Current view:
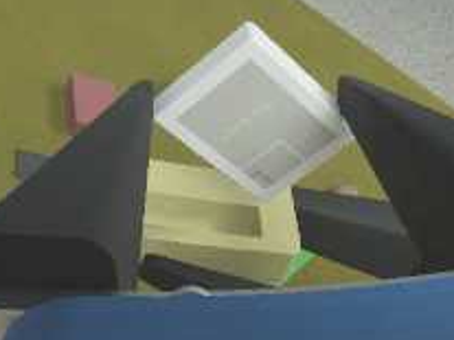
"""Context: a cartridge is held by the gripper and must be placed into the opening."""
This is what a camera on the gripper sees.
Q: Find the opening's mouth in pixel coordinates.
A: (182, 211)
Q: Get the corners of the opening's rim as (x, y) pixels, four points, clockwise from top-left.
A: (102, 183), (258, 206), (262, 237), (98, 215)
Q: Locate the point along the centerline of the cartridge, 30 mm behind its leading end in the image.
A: (289, 94)
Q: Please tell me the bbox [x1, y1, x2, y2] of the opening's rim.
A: [98, 183, 262, 237]
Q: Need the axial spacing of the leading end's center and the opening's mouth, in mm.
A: 23 mm
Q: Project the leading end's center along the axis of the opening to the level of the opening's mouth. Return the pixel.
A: (190, 210)
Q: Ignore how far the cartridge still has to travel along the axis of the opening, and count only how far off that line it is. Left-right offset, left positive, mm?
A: -2 mm
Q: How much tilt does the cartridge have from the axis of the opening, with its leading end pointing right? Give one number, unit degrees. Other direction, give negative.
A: -31
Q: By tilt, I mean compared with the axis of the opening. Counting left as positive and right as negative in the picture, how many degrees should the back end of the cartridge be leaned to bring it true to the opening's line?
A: 31°
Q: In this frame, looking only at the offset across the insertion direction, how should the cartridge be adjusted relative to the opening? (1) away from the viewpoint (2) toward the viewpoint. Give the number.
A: 2
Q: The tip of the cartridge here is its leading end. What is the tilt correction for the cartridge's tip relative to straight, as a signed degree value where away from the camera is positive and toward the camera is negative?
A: +11°
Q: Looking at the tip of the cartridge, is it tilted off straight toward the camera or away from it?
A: Toward
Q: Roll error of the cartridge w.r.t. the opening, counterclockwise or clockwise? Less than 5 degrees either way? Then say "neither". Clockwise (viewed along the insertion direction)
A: neither
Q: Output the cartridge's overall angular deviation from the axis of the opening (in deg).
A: 33 degrees
